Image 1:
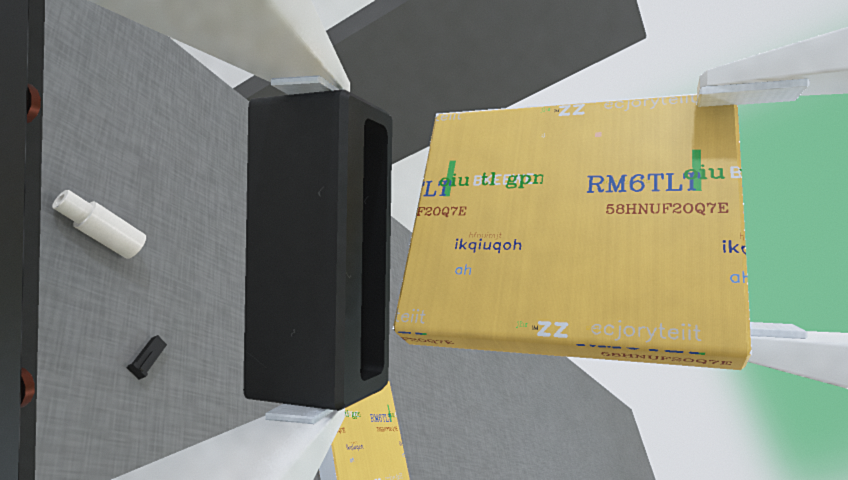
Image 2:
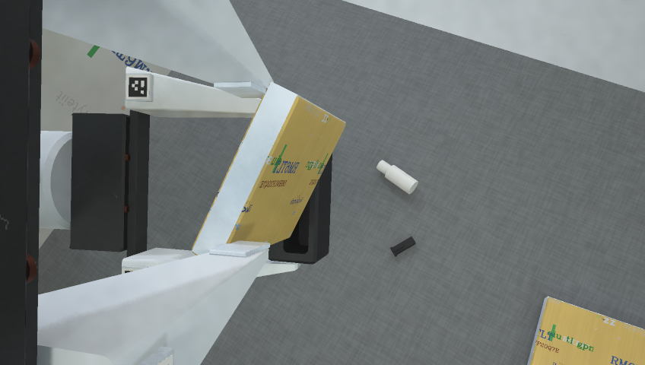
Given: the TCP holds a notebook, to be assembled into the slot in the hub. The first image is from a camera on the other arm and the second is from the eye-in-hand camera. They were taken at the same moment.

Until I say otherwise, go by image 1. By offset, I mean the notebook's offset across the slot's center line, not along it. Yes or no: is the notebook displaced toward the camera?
No

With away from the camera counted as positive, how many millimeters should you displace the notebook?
-10 mm

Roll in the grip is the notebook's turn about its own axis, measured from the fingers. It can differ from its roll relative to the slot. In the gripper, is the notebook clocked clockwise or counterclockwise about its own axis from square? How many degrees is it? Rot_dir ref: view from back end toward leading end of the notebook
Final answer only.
Clockwise, 25°

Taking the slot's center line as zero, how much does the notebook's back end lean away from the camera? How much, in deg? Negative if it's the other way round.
0

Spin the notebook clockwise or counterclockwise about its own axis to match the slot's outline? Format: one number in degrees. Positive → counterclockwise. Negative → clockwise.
25

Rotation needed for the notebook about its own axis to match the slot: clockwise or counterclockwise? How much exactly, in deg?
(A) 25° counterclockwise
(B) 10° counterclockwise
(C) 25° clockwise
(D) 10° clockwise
A

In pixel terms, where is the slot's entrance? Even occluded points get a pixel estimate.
(374, 249)

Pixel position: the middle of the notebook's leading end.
(422, 222)

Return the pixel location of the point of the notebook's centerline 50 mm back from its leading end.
(585, 222)

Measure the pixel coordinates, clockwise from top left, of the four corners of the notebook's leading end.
(436, 114), (446, 136), (407, 343), (392, 330)

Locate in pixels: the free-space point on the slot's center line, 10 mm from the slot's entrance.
(404, 249)

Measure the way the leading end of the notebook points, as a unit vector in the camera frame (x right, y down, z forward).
[-0.93, -0.01, 0.37]

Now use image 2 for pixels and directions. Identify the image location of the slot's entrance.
(297, 190)

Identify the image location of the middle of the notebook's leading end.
(307, 176)

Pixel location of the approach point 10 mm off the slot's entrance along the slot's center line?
(292, 190)

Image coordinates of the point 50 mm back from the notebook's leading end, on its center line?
(277, 176)

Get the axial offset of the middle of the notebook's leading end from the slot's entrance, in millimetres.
12 mm

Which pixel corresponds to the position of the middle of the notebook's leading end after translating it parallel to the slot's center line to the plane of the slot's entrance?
(313, 176)

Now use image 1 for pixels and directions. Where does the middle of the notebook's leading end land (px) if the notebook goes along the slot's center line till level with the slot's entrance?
(388, 222)

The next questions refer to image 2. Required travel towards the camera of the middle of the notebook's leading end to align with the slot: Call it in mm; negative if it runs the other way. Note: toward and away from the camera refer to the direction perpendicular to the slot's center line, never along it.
-11

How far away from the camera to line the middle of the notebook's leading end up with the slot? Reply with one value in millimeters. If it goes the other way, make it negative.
11
